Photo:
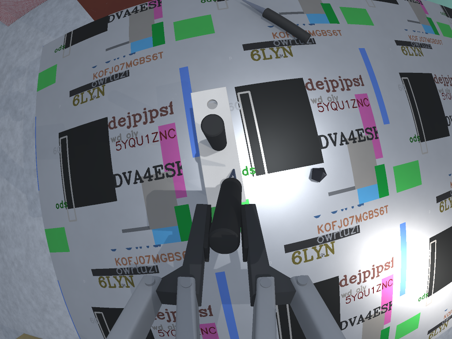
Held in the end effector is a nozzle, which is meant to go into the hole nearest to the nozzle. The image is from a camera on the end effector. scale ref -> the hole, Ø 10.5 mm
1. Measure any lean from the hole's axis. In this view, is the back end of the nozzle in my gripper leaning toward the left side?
Yes
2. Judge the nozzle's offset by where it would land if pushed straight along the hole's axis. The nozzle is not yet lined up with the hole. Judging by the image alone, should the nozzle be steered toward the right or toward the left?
Toward the left
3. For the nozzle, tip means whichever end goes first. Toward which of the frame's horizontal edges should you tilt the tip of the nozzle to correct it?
Toward the bottom edge
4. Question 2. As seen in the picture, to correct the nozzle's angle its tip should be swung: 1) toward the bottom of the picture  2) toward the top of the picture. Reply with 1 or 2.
1
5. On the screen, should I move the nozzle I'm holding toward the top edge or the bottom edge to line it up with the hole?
bottom
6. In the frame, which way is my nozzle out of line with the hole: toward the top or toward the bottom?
top
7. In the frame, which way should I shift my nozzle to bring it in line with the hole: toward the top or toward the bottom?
bottom
